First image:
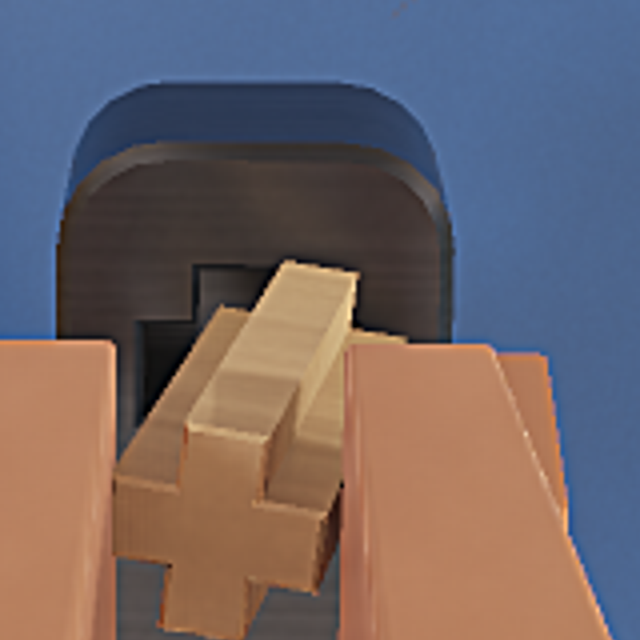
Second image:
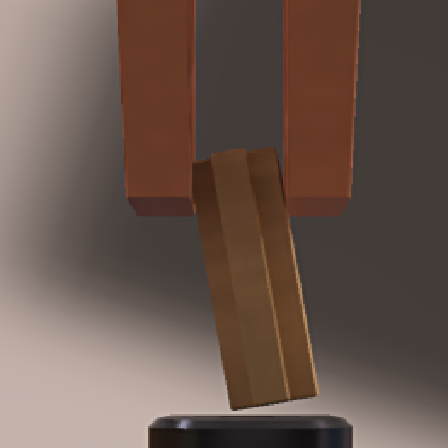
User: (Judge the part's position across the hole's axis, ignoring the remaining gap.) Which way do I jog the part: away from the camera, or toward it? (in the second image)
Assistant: toward
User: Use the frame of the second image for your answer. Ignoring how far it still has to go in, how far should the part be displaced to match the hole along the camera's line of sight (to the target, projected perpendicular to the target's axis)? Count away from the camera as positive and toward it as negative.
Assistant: -1.5 mm
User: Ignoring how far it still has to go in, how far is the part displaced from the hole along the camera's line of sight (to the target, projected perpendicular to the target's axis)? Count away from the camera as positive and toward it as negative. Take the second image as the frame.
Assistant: +1.5 mm
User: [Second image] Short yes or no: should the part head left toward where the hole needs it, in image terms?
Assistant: Yes
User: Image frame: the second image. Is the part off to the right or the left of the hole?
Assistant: It's off to the right.
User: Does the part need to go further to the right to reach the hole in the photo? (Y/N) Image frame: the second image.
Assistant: N
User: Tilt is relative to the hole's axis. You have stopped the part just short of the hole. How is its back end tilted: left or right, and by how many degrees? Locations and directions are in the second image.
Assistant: Left, 10°
